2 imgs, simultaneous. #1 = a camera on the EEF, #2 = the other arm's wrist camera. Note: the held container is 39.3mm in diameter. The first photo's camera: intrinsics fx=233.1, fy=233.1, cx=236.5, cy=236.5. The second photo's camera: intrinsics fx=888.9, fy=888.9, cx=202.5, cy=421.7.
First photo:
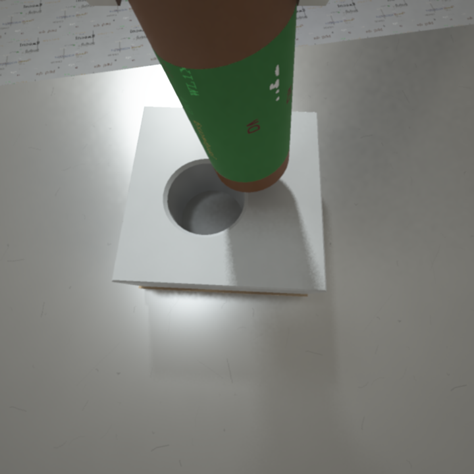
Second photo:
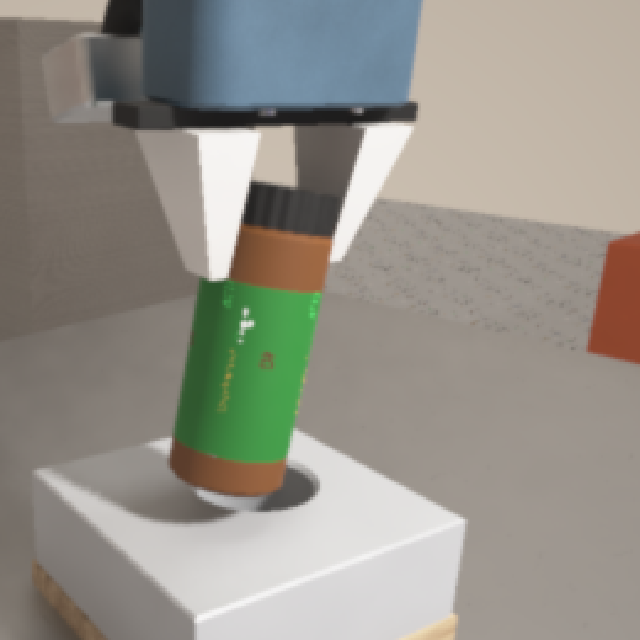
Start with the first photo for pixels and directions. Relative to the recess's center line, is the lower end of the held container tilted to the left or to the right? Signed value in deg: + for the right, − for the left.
+10
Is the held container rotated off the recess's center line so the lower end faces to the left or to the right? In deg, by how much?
right, 10°
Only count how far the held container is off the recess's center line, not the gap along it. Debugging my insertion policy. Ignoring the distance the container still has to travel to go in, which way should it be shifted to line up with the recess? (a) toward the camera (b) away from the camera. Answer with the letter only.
a
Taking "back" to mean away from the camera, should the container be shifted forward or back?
forward
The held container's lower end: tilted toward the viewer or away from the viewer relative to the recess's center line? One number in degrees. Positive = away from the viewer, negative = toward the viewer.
-1
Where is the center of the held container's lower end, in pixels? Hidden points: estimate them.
[251, 160]
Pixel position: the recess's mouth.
[205, 196]
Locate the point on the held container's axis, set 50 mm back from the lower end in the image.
[232, 73]
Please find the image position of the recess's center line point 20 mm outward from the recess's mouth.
[200, 178]
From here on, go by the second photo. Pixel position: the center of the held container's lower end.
[224, 476]
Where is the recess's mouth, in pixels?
[253, 480]
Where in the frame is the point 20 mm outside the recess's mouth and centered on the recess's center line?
[256, 431]
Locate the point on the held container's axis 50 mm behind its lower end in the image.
[251, 333]
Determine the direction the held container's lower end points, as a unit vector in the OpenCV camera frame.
[-0.17, 0.94, 0.28]
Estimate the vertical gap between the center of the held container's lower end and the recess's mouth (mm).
14.2 mm
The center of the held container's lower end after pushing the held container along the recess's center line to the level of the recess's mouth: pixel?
[222, 513]
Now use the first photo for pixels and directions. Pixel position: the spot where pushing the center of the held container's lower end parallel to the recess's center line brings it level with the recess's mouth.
[249, 174]
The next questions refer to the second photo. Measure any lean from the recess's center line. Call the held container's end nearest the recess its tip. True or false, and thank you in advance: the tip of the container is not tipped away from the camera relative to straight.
True
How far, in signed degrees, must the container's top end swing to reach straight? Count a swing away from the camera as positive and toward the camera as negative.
-7°
